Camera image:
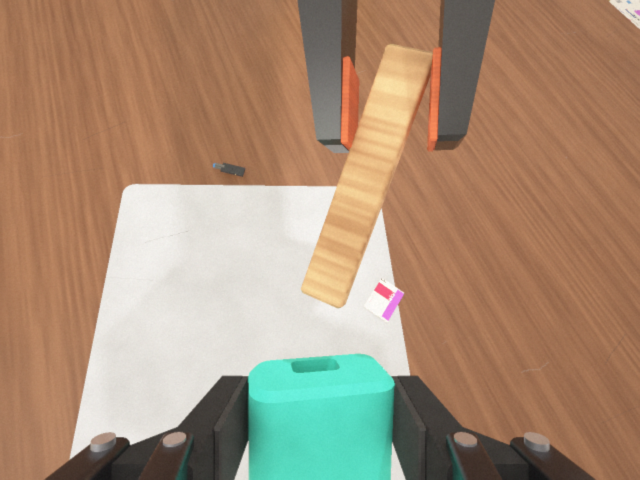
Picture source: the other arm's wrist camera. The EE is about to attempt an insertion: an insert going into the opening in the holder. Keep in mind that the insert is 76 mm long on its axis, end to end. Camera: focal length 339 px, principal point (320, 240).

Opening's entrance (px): (315, 365)
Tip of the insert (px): (322, 299)
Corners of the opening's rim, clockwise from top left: (289, 361), (334, 358), (341, 369), (293, 373)
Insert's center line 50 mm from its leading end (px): (379, 142)
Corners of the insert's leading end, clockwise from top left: (301, 292), (307, 290), (342, 305), (338, 308)
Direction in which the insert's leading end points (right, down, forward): [-0.33, 0.94, 0.11]
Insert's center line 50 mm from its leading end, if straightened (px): (325, 133)
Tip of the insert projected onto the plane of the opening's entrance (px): (320, 376)

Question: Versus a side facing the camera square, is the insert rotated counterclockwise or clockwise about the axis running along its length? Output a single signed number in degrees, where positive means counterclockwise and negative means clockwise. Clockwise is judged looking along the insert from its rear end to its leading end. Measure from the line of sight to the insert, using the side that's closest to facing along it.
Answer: -12

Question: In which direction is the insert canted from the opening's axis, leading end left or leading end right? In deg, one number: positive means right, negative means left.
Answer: -18

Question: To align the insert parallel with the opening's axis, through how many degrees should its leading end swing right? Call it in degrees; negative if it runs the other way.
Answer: 18

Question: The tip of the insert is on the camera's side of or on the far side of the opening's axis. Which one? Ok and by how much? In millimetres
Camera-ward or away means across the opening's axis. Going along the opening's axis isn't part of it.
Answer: Camera's side, 7.7 mm

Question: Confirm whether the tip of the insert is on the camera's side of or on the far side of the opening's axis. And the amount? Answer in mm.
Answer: Camera's side, 7.7 mm

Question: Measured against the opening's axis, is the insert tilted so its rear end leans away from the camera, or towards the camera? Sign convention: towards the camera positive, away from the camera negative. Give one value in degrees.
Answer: 2

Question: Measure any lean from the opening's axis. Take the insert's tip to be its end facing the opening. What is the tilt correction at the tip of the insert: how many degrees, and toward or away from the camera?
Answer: 2° toward the camera

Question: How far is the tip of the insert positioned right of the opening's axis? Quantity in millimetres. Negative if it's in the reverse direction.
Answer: 1.9

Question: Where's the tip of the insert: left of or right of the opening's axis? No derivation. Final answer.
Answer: Right

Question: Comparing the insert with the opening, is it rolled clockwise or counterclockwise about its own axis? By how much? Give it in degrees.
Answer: Clockwise, 31°
